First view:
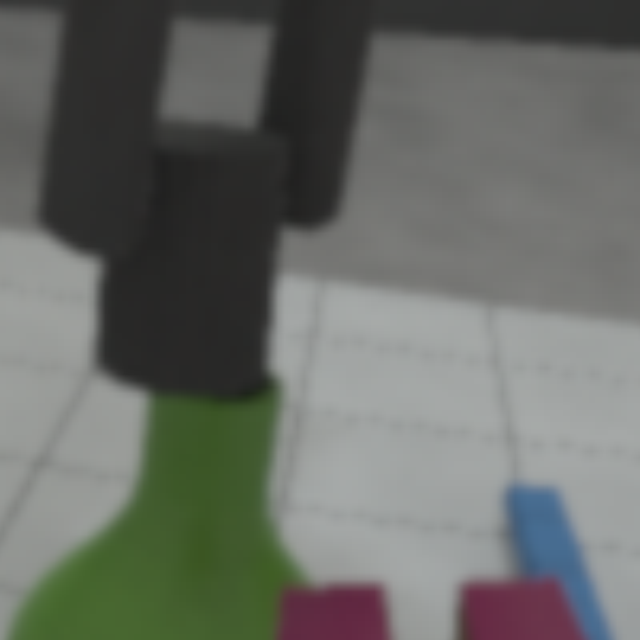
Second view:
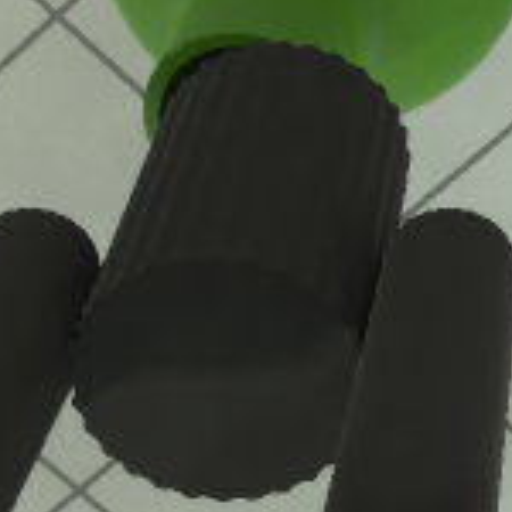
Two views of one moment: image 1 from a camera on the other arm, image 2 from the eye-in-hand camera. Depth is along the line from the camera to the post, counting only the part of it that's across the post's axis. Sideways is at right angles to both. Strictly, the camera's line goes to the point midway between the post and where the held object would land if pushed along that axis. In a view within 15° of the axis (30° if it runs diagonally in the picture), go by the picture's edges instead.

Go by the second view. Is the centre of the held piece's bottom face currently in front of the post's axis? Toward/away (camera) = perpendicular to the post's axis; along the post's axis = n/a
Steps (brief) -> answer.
The second view: leading end at (285, 151), post at (239, 119)
The first view: leading end at (181, 367), post at (218, 376)
Let g be the gap along the axis, d the offset away from the second view's camera, and s the offset to the right in the second view
s ≈ 4.6 mm
In the second view it looks 1.2 mm out along the axis: 0.51 g + 0.86 d - 0.02 s = 1.2
In the first view it looks 0.5 mm out along the axis: 0.92 g + 0.35 d - 0.14 s = 0.5
Solving: g = 0.9 mm, d = 1.0 mm
Answer: no

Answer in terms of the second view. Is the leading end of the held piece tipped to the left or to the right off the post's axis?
left

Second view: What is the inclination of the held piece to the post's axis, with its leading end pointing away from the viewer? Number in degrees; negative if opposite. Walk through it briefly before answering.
If it were straight, the held piece would be seen about 31° from end-on
It's seen about 35° from end-on
Its tail end leans 35 - 31 = 4° away from the viewer, so its leading end points toward the viewer
Answer: -4
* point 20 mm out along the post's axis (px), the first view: (238, 222)
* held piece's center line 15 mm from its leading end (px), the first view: (189, 249)
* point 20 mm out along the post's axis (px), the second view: (187, 249)
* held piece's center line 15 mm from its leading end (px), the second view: (253, 260)
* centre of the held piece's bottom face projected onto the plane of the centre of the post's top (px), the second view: (287, 145)
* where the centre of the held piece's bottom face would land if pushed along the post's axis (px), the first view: (180, 373)

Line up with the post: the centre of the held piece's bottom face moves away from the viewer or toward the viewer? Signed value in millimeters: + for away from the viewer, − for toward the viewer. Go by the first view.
0.8

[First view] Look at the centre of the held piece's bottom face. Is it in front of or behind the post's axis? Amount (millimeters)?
0.8 mm in front
